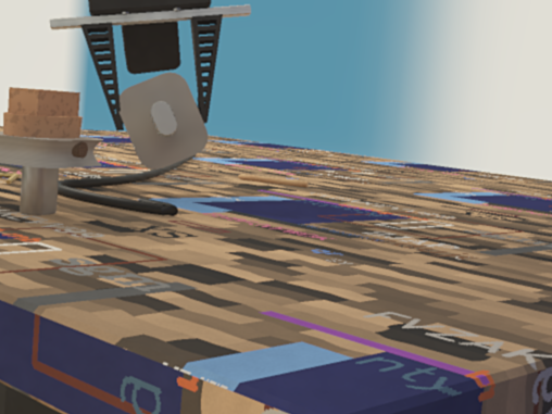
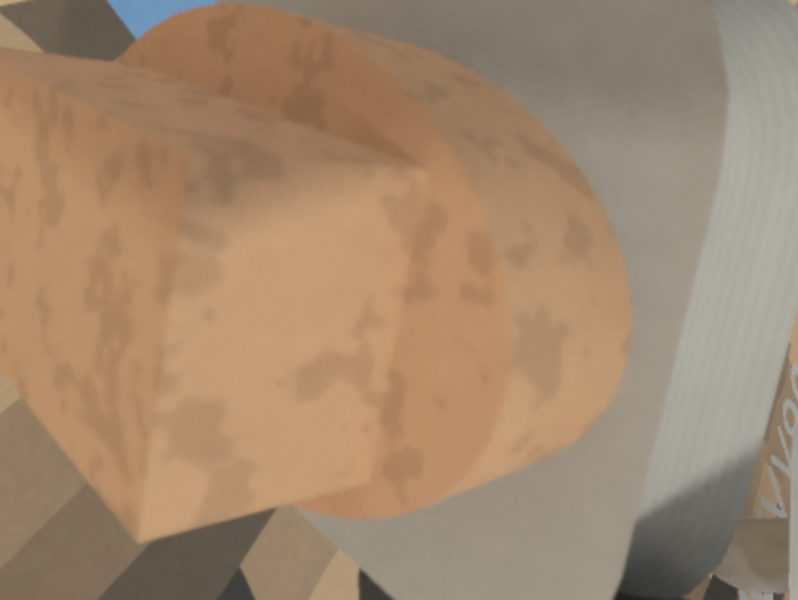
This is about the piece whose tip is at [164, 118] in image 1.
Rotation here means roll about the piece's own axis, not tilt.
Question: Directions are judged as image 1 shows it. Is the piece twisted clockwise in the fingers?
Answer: No
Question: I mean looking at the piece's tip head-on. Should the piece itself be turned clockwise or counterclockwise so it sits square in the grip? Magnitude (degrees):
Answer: 17.1° clockwise
